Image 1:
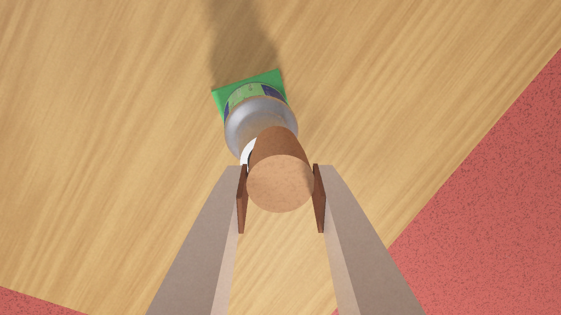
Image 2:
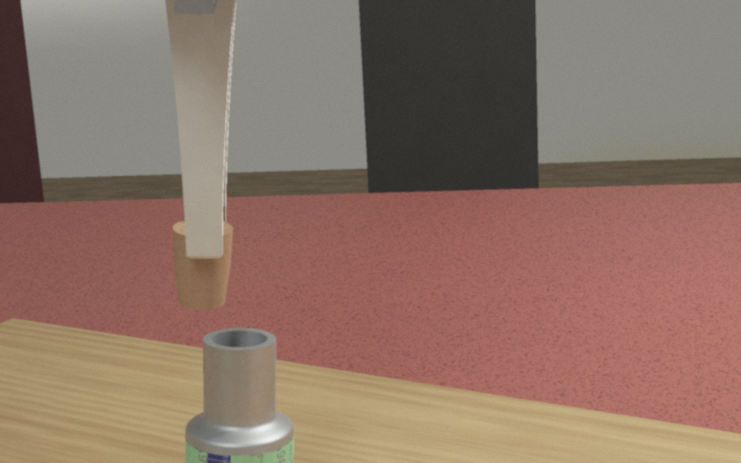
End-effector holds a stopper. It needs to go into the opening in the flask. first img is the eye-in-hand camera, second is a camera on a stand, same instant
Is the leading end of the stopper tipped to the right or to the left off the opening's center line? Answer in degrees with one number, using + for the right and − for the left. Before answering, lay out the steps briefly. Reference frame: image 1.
Leading end at [276, 146]
20 mm back along its center line: [279, 170]
If it were straight, that would be at [284, 168]
The difference has a component of 5.8 px to the left
At about 2.82 px/mm, that's 5.8 / 2.82 = 2.1 mm
Its rear end leans asin(2.1 / 20) = 6° that way, so its leading end points to the right
Final answer: 6
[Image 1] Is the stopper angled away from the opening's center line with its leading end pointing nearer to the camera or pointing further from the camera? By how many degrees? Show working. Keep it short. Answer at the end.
If it were straight, the stopper would be seen about 25° from end-on
It's seen about 26° from end-on
Its rear end leans 26 - 25 = 1° further from the camera, so its leading end points nearer to the camera
Final answer: nearer, 1 deg
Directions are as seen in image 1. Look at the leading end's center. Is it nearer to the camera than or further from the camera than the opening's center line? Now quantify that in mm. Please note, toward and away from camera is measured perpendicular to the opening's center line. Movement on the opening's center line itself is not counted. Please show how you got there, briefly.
Image 1: leading end at [276, 146], opening at [270, 161]
Image 2: leading end at [201, 301], opening at [239, 338]
Let g be the gap along the axis, d the offset away from image 1's camera, and s the offset to the right in image 1
s ≈ 4.6 mm
In image 1 it looks -5.5 mm out along the axis: 0.46 g + 0.89 d - 0.03 s = -5.5
In image 2 it looks 14.4 mm out along the axis: 0.95 g + 0.07 d + 0.29 s = 14.4
Solving: g = 14.8 mm, d = -13.7 mm
Final answer: nearer, 13.7 mm
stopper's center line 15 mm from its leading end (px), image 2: [202, 264]
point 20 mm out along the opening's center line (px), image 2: [239, 288]
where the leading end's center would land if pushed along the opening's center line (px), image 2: [202, 338]
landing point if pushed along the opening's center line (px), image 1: [271, 132]
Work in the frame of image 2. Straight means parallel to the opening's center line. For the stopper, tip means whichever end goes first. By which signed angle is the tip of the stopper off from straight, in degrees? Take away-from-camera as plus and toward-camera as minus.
+6°
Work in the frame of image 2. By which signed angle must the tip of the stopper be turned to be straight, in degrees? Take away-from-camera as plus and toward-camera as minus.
-6°
